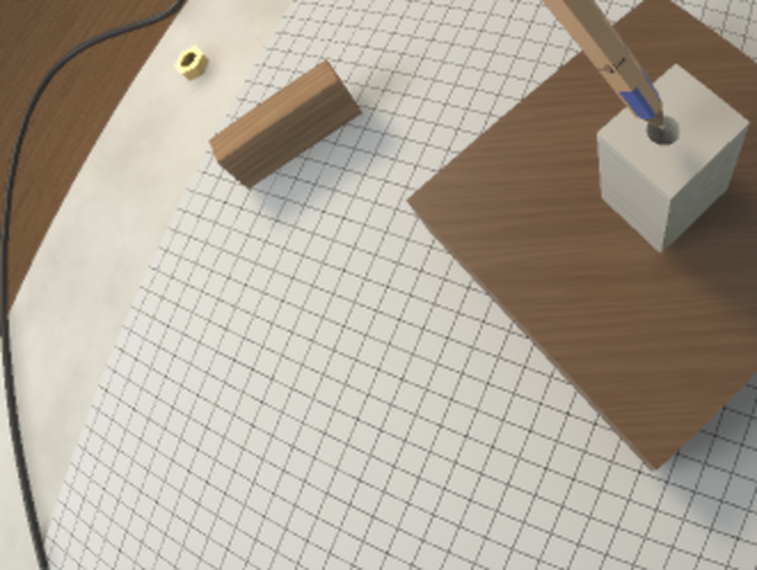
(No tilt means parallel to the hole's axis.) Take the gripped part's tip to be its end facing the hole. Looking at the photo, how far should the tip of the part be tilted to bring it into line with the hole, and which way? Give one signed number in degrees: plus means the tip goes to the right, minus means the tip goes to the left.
-22°
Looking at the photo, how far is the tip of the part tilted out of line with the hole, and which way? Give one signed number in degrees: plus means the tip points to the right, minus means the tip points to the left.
22°
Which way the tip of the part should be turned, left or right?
It should be turned to the left.
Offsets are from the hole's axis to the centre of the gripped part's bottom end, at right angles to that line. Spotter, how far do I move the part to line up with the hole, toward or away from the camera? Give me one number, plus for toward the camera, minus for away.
-2.3 mm
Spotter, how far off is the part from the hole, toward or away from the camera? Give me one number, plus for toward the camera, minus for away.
+2.3 mm
